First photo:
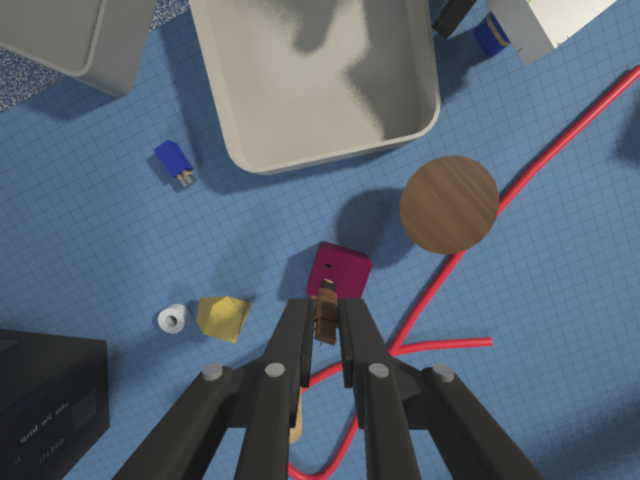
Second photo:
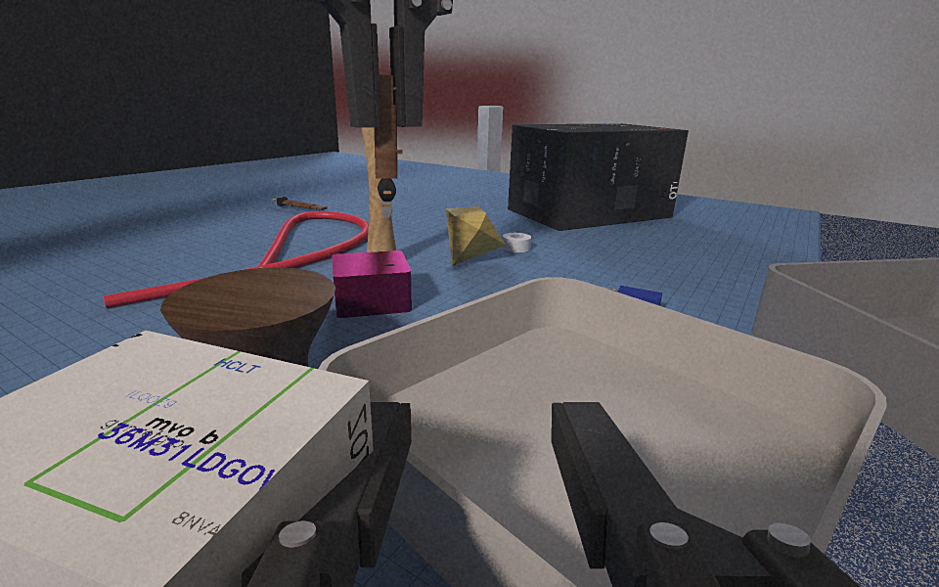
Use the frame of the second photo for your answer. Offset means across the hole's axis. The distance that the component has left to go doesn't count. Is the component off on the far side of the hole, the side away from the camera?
Yes

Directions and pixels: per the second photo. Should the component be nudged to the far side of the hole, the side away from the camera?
No

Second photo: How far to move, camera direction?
1.9 mm toward the camera.
